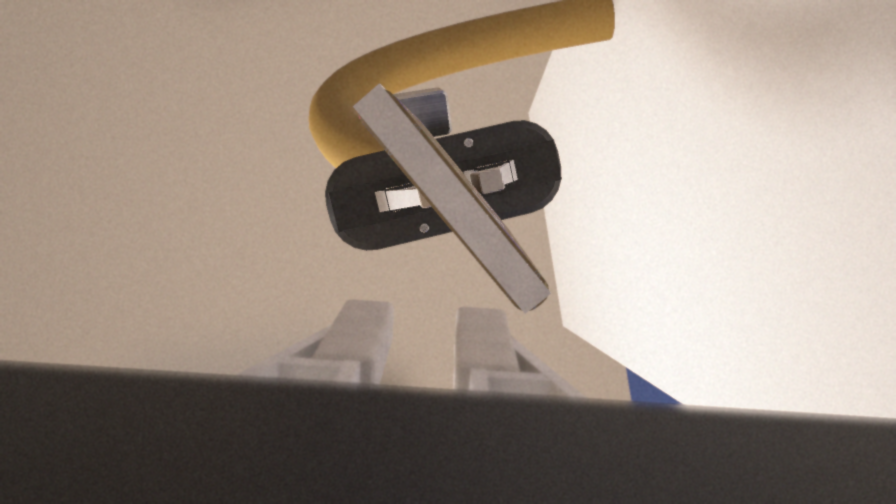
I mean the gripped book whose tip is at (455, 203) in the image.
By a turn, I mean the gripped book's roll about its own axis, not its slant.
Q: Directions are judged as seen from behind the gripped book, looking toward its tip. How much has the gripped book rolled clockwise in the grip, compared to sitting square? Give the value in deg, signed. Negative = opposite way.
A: +27
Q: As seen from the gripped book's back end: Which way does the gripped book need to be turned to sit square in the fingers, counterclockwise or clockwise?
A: Counterclockwise
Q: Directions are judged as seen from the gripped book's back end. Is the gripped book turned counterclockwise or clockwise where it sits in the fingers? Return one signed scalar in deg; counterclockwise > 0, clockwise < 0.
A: -27
